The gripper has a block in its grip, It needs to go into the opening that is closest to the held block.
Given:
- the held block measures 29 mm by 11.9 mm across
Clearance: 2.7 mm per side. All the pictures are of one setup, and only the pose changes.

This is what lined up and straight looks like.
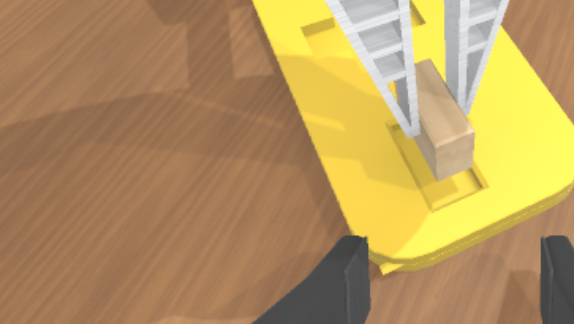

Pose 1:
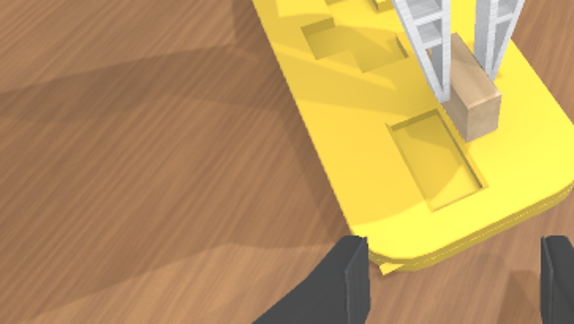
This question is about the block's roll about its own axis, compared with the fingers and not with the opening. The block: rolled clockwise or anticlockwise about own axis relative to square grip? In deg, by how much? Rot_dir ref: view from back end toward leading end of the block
anticlockwise, 2°
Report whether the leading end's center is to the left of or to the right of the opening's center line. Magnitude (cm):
right, 0.88 cm
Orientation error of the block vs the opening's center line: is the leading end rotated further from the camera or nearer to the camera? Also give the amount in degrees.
0°
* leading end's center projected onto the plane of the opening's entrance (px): [461, 106]

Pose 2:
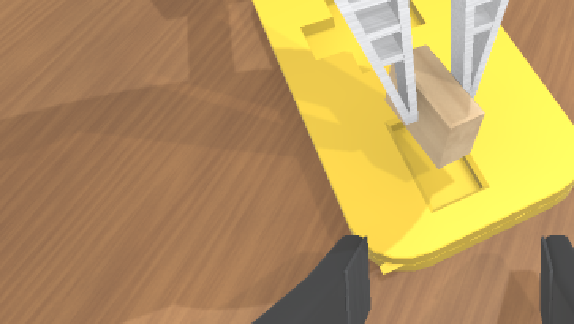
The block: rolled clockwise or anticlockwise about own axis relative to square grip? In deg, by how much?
anticlockwise, 9°
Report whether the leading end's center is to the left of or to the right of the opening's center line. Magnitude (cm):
left, 0.22 cm
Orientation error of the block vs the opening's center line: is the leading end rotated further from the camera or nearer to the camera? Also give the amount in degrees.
nearer, 4°
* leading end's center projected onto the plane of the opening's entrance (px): [428, 149]

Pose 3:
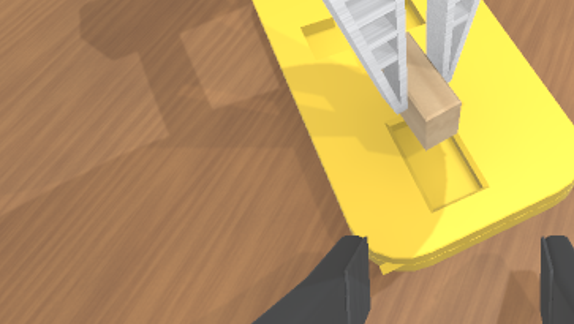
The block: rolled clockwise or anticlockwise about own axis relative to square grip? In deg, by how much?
clockwise, 5°
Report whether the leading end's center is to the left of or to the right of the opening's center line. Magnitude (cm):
left, 0.47 cm
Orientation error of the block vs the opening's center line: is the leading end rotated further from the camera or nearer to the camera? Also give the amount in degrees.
further, 6°
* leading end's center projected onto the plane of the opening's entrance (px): [418, 123]

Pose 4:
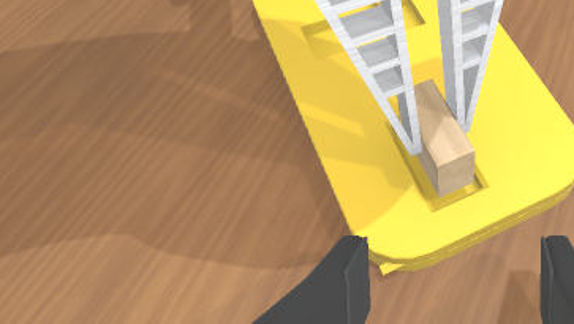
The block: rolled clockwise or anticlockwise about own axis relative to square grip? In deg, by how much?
0°
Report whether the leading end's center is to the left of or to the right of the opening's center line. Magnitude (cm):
right, 0.04 cm
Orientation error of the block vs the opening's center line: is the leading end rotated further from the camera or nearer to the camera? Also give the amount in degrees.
0°
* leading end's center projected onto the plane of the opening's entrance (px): [436, 155]
